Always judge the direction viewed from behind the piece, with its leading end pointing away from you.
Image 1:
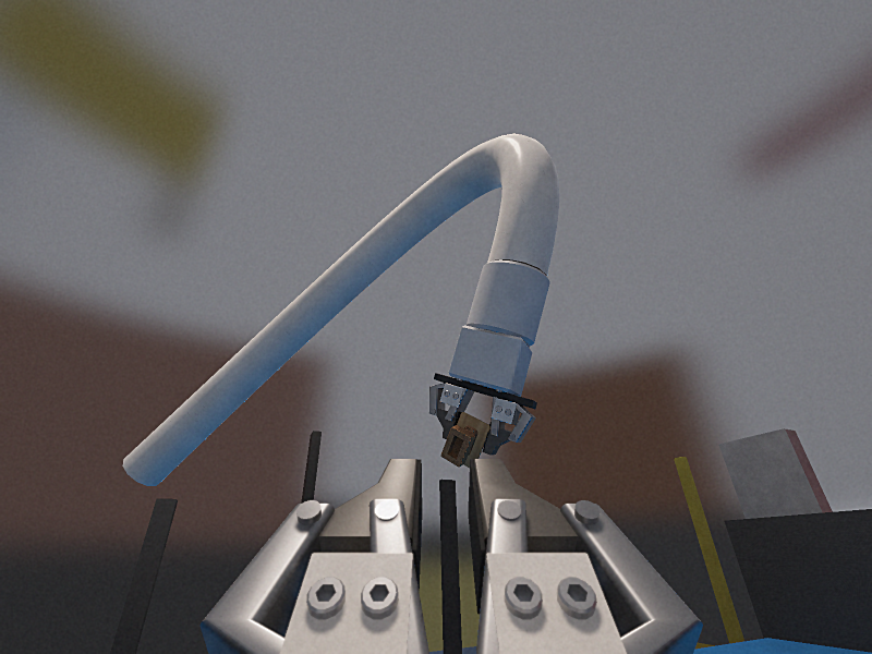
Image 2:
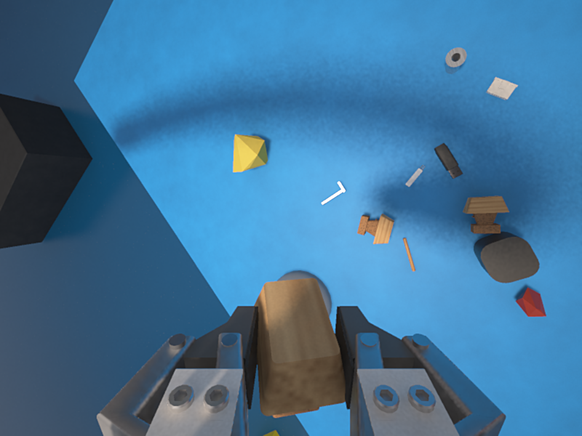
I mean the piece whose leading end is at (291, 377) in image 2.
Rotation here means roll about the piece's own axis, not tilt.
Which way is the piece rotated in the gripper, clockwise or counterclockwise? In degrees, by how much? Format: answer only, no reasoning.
counterclockwise, 9.6°

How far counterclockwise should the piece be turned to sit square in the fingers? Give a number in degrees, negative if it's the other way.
-9.6
